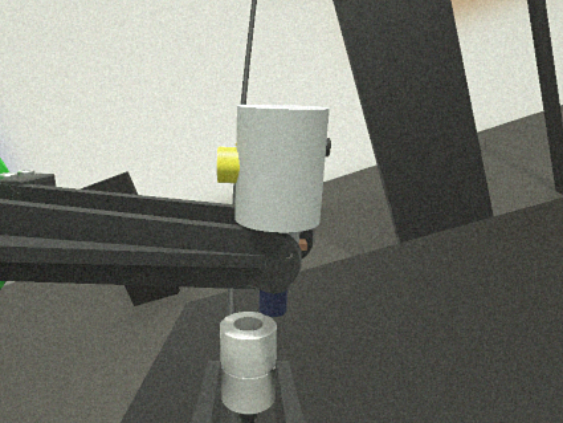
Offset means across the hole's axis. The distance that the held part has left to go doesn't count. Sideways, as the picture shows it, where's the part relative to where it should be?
Too far right

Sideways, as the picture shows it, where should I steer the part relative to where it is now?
Further left

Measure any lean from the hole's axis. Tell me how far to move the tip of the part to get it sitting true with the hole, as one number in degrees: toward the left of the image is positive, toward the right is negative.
-2°

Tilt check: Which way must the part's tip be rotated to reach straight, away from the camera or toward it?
The tip must be rotated 2° toward the camera.

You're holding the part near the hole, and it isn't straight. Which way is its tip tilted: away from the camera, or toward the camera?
away

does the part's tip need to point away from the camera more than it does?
no
